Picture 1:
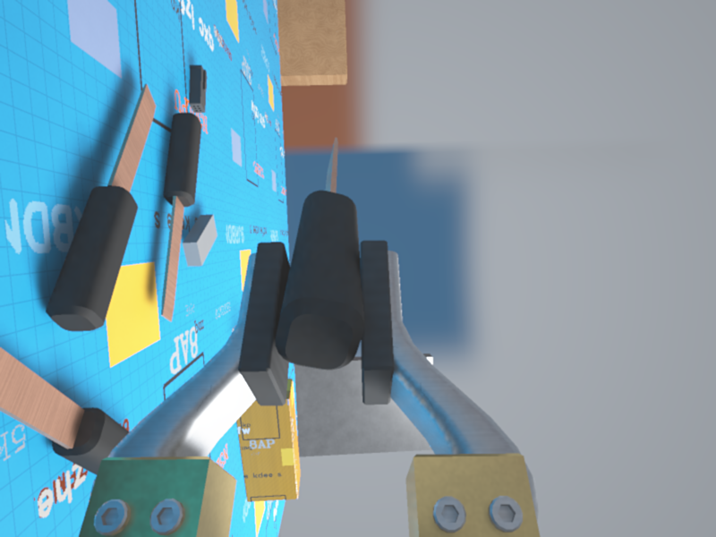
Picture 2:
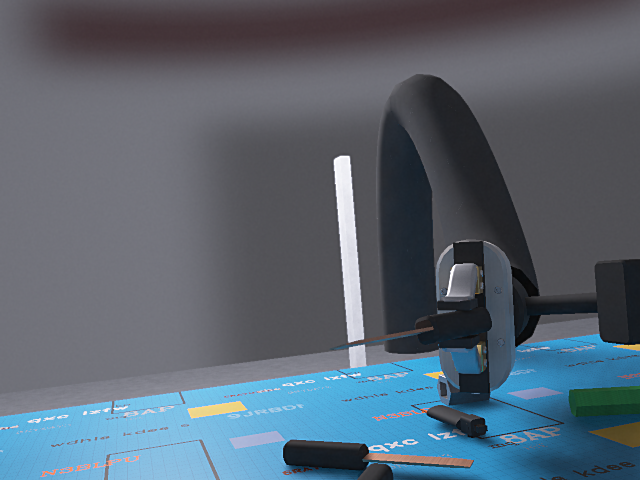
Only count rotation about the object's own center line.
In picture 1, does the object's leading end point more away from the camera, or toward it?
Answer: away
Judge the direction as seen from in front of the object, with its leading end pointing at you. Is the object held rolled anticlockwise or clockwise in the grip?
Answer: anticlockwise
